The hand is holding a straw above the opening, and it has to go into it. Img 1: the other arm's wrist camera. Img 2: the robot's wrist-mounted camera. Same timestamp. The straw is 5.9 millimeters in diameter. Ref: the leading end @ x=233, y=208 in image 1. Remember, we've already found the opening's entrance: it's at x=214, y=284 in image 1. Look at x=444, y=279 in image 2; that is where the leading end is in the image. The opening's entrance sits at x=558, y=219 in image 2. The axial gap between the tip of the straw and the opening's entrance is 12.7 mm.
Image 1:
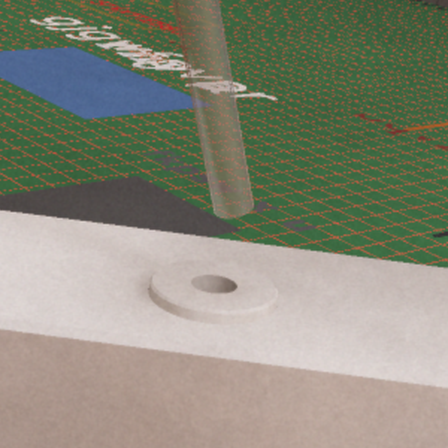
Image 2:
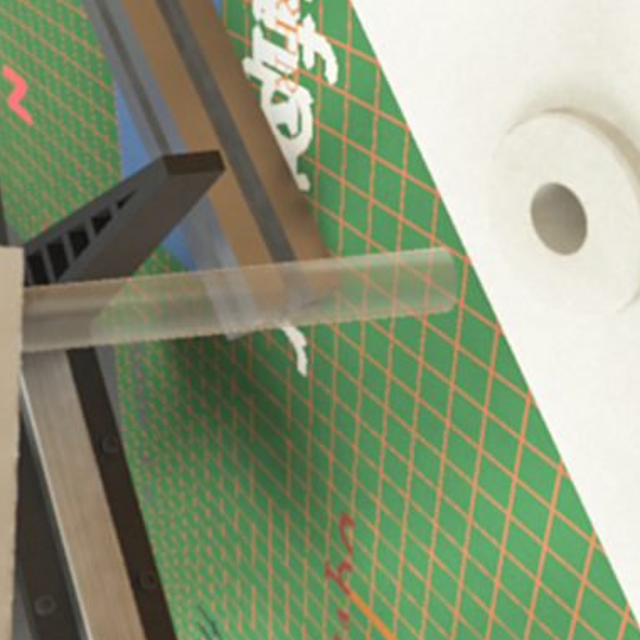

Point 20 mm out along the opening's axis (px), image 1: x=228, y=155
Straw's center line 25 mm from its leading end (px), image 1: x=202, y=39
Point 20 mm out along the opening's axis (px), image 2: x=375, y=282
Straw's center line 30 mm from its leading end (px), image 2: x=121, y=310
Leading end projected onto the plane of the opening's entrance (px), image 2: x=558, y=239
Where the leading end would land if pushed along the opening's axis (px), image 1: x=224, y=288

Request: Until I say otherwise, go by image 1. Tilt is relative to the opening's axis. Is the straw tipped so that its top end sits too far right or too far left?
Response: left

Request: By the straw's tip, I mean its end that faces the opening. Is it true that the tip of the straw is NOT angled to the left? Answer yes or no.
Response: yes

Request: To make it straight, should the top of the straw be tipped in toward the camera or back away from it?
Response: It should be tipped 10 degrees back away from the camera.

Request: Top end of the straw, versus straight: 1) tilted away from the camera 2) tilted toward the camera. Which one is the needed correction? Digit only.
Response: 1

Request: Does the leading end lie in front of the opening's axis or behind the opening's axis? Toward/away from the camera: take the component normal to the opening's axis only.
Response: In front

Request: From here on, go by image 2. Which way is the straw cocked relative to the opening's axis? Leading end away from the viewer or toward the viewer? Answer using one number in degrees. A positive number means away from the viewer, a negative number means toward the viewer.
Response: -12
